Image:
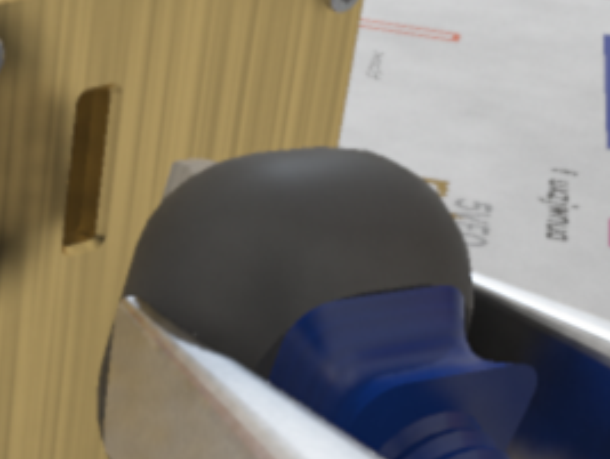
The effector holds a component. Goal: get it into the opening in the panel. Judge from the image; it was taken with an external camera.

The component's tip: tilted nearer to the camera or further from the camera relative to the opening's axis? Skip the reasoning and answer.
Further
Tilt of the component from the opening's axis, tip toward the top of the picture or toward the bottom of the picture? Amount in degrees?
17° up
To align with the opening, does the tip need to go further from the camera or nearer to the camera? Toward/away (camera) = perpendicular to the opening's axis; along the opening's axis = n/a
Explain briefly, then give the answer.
Tip at (170, 215), opening at (91, 171)
Gap along the axis ≈ 9.1 mm
Pushed straight in, it lands at (115, 186)
Its miss has a component of 28.0 px further from the camera
Scale that way ≈ 5.96 px/mm
Offset = 28.0 / 5.96 = 4.7 mm
Answer: Nearer
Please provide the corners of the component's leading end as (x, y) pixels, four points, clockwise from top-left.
(173, 160), (202, 157), (168, 266), (140, 270)
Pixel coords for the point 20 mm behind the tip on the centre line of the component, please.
(263, 328)
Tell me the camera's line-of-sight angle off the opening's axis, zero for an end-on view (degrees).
48
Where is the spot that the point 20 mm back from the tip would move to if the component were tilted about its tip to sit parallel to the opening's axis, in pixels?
(305, 284)
